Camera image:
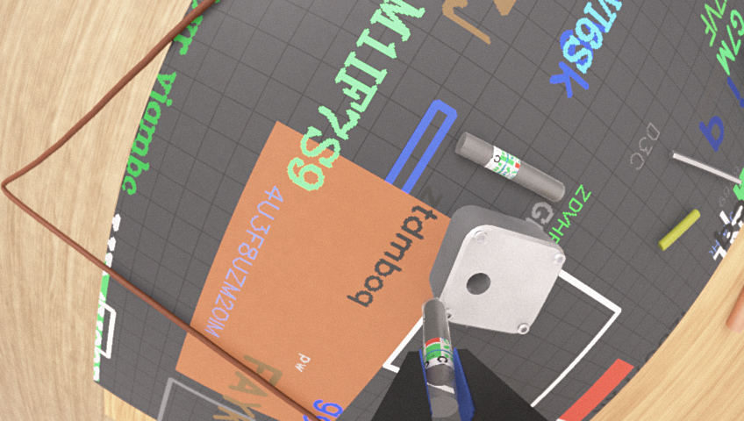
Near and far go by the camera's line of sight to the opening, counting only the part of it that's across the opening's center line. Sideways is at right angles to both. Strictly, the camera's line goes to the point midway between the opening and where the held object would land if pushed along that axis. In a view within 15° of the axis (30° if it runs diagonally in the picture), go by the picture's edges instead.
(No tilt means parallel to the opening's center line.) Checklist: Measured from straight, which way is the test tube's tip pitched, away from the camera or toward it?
The tip is pitched 3° away from the camera.

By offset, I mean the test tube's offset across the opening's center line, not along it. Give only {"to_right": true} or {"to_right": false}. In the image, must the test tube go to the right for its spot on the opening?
{"to_right": true}

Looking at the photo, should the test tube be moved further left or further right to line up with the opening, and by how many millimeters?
Further right, 20.9 mm

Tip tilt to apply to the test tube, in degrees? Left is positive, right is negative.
+5°

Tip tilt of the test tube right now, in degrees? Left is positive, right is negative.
-5°
